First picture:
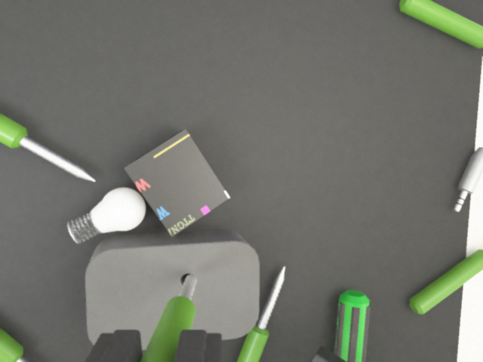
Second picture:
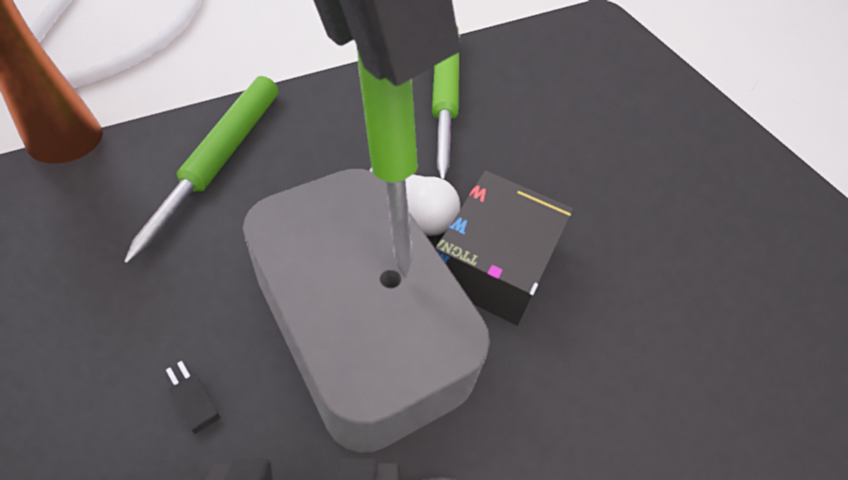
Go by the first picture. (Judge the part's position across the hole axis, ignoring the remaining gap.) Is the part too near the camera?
Yes

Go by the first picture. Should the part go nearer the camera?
No

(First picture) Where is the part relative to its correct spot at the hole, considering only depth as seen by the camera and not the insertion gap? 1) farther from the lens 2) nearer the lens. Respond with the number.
2

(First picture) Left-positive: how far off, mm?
-3.4 mm

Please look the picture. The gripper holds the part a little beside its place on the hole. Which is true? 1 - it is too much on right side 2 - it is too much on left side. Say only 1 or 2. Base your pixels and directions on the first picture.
1

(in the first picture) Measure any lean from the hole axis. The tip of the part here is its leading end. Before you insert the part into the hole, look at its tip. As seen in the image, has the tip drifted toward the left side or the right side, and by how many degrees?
The right side, 14 degrees
